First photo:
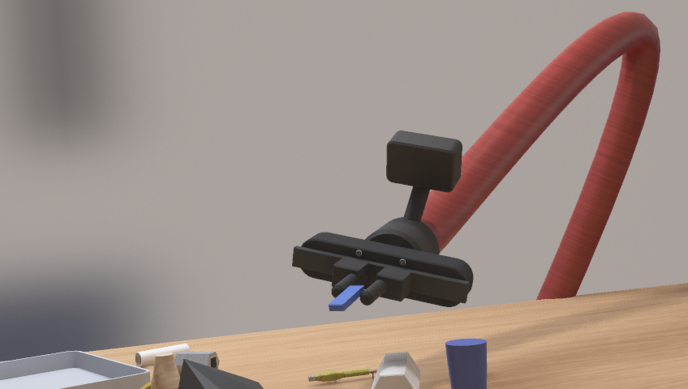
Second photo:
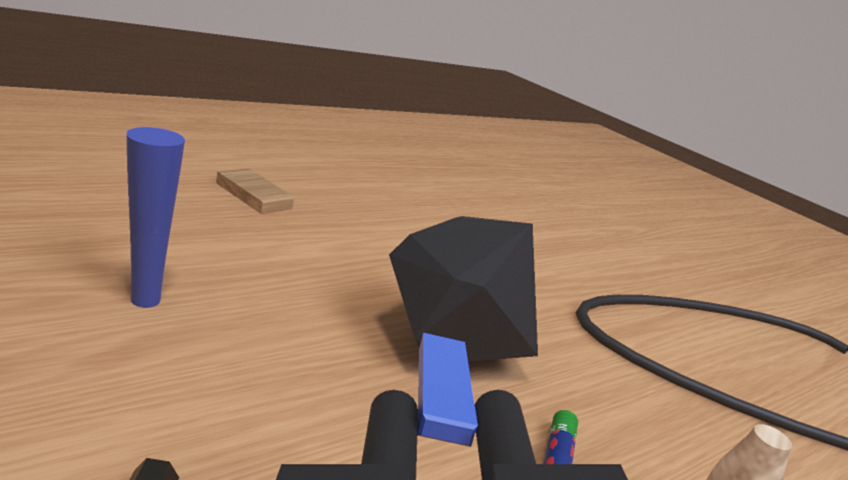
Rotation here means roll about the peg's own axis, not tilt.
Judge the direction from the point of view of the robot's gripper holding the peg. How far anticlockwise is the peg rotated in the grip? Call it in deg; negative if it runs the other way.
-13.7
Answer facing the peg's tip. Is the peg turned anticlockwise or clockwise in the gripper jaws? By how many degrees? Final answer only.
anticlockwise, 13.7°
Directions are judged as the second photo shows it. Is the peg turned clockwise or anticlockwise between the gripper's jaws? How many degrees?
clockwise, 13.7°
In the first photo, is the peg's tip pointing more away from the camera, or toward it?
toward
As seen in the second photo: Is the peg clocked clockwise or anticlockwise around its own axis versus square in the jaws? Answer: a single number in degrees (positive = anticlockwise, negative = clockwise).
-13.7
